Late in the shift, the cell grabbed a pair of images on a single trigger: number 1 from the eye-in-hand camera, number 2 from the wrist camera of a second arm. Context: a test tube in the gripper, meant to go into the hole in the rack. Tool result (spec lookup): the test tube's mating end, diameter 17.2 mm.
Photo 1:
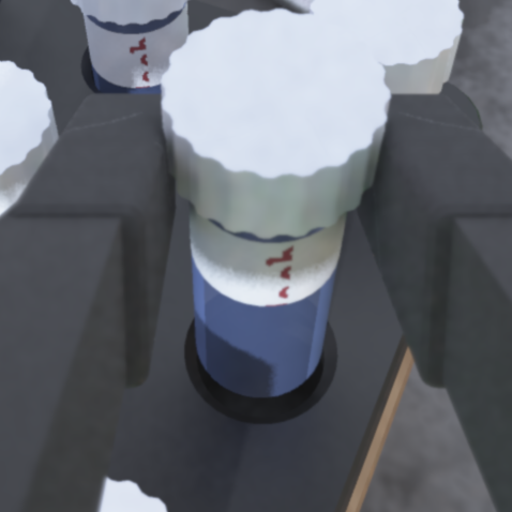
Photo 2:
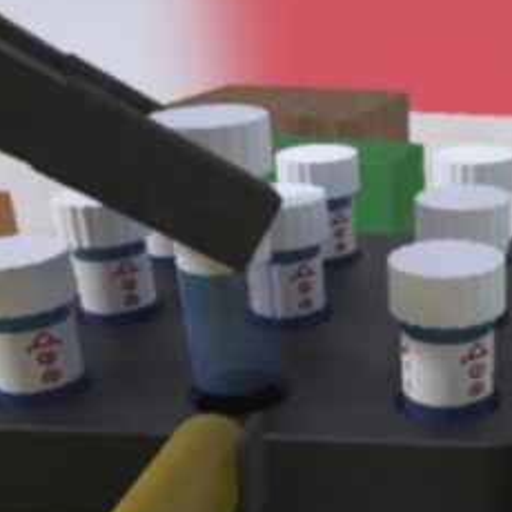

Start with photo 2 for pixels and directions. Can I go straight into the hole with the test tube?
Yes. It's lined up and straight, so guide it straight in.
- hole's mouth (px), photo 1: (260, 350)
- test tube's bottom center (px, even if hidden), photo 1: (259, 340)
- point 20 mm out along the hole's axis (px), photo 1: (265, 274)
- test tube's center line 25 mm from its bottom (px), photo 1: (265, 239)
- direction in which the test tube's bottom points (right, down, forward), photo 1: [-0.01, 0.64, 0.76]
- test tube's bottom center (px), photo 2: (238, 379)
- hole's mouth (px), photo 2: (240, 391)
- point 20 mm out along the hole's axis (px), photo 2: (228, 297)
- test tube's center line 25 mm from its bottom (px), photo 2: (223, 258)
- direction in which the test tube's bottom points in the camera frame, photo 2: [0.02, 0.88, 0.48]
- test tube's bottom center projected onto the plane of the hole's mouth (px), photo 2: (240, 390)
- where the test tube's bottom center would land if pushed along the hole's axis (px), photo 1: (258, 349)

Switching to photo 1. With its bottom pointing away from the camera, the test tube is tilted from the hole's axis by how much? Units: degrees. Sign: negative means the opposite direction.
0.0
